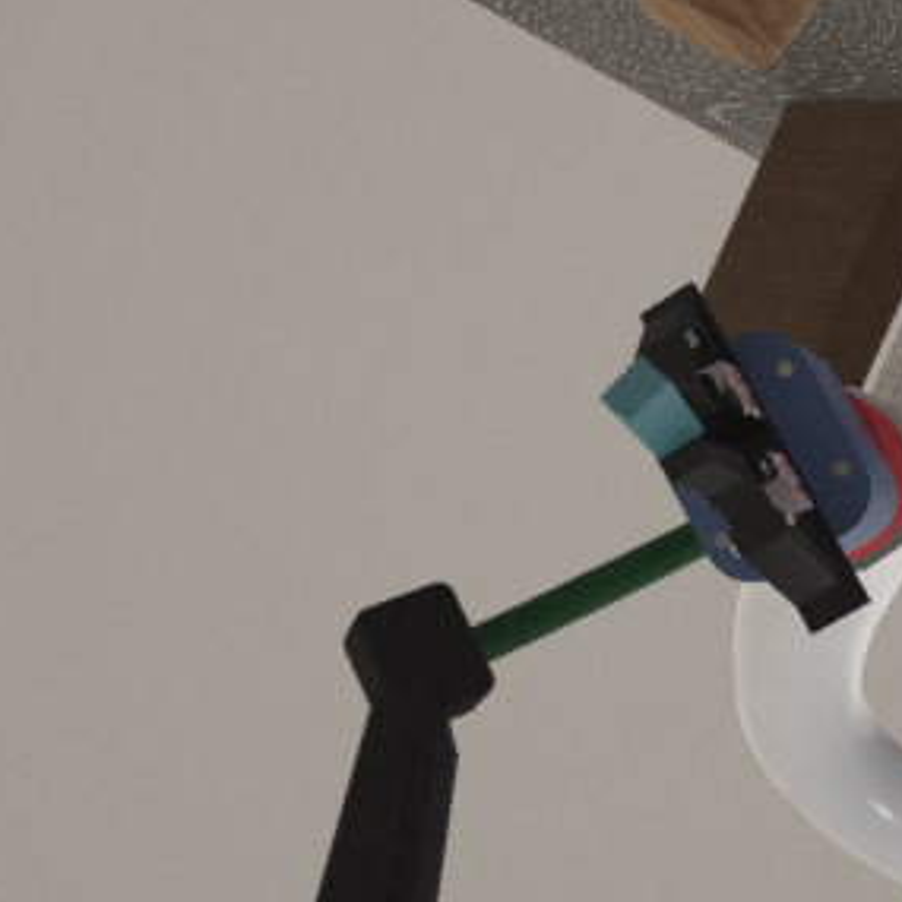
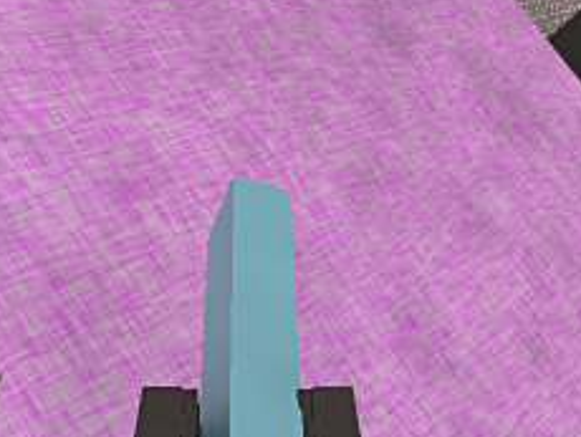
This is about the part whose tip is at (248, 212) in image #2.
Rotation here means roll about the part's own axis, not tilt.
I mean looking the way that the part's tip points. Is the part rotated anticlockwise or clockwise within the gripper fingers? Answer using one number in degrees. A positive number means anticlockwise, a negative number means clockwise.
-19
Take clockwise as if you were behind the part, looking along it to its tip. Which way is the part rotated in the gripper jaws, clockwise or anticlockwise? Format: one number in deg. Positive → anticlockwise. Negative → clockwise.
-19
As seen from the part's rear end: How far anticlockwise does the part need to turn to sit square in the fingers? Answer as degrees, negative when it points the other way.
19
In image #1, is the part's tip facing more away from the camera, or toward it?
toward
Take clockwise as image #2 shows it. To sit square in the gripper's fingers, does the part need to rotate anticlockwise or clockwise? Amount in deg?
anticlockwise, 19°
